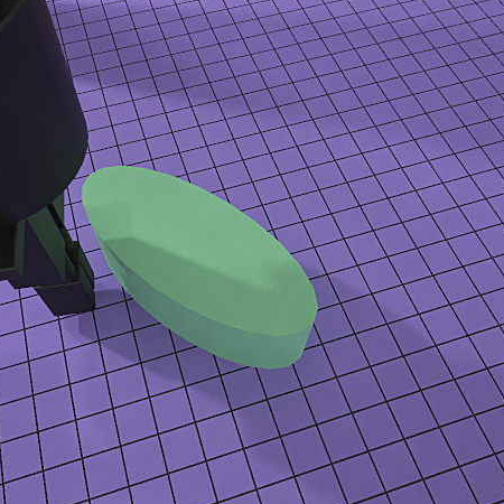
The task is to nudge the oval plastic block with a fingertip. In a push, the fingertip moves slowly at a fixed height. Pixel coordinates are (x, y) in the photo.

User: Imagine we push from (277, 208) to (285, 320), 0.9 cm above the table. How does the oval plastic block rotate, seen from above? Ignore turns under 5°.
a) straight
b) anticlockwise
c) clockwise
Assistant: c
